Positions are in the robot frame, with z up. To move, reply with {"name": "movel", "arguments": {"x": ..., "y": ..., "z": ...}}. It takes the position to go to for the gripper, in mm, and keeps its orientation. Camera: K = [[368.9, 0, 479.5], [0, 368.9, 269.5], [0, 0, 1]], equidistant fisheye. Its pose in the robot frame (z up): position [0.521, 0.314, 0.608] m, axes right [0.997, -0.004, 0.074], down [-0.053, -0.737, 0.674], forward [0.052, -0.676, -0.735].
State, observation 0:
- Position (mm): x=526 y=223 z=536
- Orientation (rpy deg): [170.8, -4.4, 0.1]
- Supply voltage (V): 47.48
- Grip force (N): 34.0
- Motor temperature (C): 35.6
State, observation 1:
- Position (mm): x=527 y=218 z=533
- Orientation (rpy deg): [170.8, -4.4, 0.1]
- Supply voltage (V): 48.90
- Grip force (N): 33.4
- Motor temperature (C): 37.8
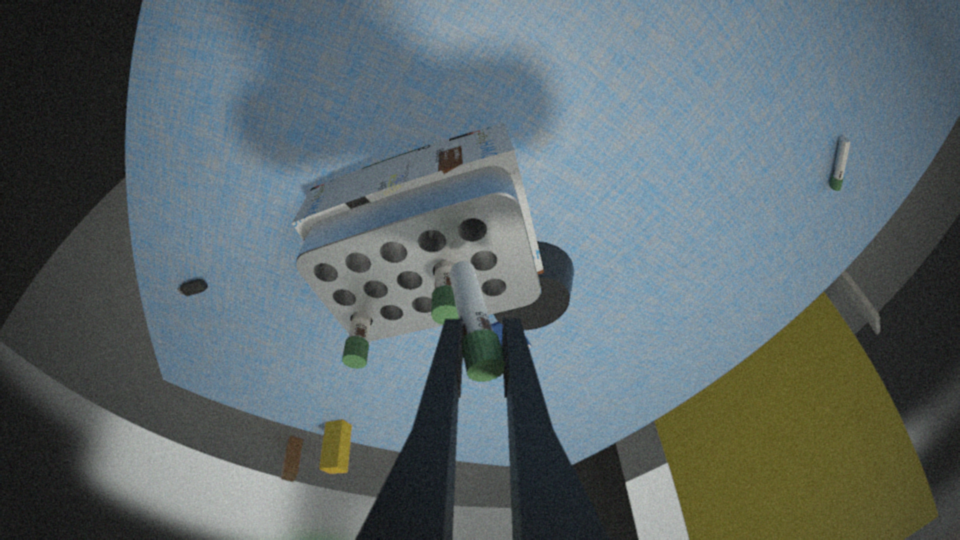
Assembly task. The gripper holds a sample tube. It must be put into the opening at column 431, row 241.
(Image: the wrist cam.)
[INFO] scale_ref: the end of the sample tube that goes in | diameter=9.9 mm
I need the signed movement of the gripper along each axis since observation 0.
x=1 y=-5 z=-3
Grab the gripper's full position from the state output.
x=527 y=218 z=533
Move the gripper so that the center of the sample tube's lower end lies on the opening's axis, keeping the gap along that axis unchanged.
{"name": "movel", "arguments": {"x": 515, "y": 219, "z": 533}}
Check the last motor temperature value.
37.8 C
